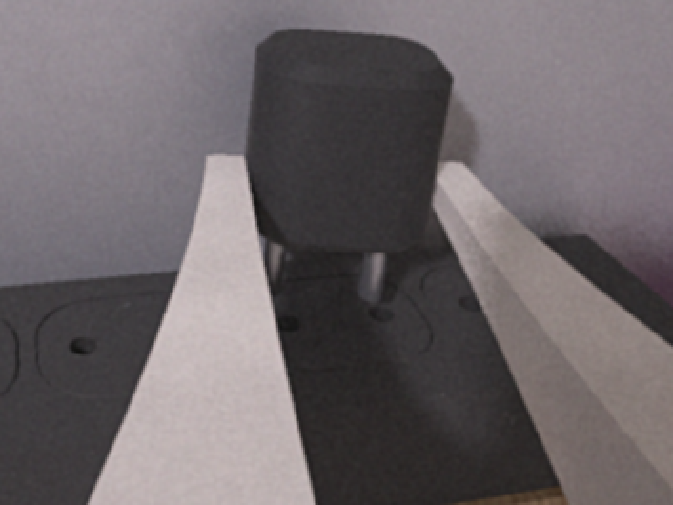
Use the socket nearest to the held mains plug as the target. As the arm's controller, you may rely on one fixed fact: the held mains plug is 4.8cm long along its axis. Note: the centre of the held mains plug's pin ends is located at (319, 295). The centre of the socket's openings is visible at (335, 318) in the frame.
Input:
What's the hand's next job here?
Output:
Turn the held mains plug 11° counterclockwise, as seen from its back end. Move the held mains plug 3 mm right and 3 mm farther from the camera. Then slide it straight in.

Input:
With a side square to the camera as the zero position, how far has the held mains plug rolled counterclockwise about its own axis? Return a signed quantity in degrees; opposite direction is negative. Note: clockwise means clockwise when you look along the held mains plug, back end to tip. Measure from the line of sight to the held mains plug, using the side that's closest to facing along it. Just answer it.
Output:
13
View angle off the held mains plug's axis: 58°
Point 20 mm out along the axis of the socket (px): (345, 227)
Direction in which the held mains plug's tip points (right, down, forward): [-0.09, 0.94, 0.32]
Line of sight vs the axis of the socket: 55°
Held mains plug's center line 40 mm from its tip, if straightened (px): (340, 95)
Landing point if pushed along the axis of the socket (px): (316, 326)
